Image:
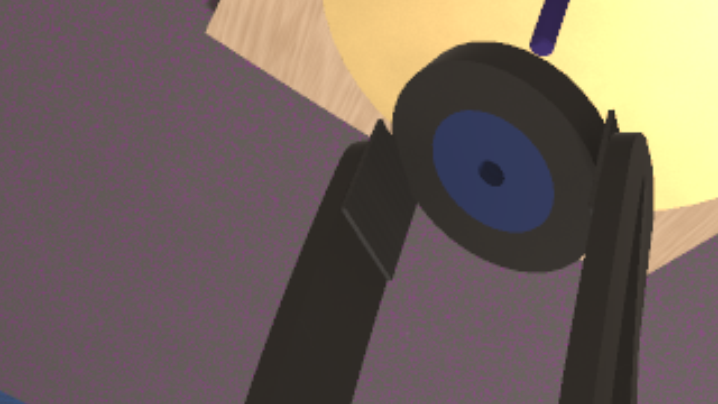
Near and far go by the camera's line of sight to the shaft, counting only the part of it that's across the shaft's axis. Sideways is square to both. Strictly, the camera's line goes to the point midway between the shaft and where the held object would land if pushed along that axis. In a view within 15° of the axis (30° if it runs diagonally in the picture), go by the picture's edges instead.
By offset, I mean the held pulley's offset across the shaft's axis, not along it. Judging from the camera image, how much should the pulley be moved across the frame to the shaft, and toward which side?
1 mm toward the left
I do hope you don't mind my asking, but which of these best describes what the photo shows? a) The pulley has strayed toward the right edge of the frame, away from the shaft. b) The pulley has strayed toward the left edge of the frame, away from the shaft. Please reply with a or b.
a
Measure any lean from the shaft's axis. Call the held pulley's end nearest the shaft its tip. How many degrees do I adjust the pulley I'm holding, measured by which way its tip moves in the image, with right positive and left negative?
-19°
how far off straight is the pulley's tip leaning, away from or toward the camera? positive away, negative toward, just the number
+8°
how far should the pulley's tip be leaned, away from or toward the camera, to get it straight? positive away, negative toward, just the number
-8°
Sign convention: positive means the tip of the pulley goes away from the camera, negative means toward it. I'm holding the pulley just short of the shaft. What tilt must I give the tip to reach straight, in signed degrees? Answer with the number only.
-8
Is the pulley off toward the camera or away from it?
away
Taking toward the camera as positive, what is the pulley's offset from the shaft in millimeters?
-2 mm
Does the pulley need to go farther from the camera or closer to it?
Closer to the camera, by 2 mm.
